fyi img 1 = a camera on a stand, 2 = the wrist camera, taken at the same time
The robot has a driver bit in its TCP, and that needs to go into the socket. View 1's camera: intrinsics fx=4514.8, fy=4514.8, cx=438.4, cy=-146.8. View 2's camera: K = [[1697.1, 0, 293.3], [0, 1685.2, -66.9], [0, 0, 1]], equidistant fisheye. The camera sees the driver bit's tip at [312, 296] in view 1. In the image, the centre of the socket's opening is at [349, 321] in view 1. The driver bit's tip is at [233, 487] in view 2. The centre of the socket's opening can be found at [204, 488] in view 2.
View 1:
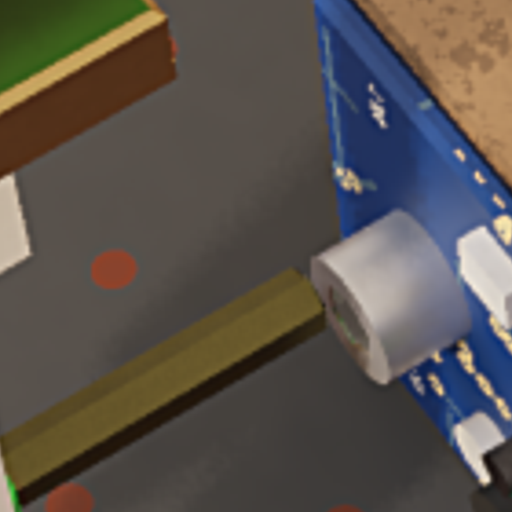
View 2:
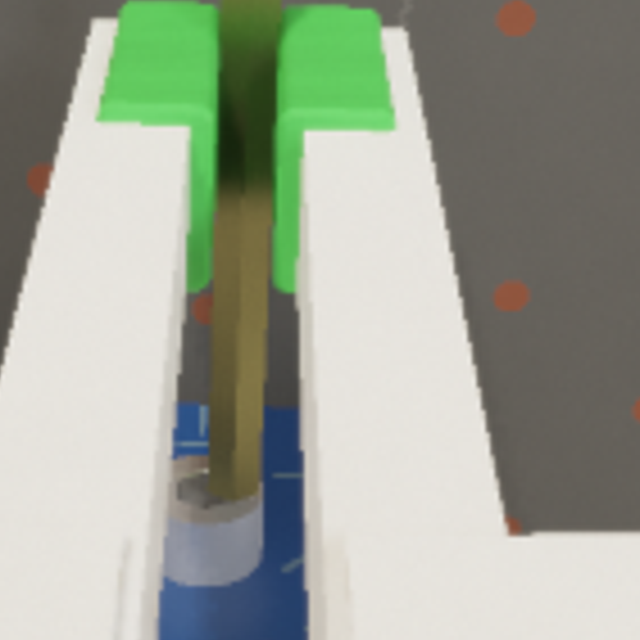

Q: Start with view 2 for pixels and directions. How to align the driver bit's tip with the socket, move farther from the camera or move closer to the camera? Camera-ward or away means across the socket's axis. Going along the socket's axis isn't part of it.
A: farther
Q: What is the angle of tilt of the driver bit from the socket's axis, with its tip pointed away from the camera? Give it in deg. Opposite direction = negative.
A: 0
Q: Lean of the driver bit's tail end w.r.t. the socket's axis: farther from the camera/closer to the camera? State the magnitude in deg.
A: 0°
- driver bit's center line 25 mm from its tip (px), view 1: [28, 462]
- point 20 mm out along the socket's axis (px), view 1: [124, 455]
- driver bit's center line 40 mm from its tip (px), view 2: [247, 88]
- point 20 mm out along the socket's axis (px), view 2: [208, 305]
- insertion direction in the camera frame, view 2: [-0.04, 0.95, 0.31]
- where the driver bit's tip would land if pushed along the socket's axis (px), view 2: [233, 500]
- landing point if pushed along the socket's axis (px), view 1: [329, 286]
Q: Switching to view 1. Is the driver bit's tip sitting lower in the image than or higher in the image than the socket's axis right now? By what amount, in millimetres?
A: higher, 3 mm
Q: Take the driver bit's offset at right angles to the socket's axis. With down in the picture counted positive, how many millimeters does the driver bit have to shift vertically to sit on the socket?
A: 3 mm
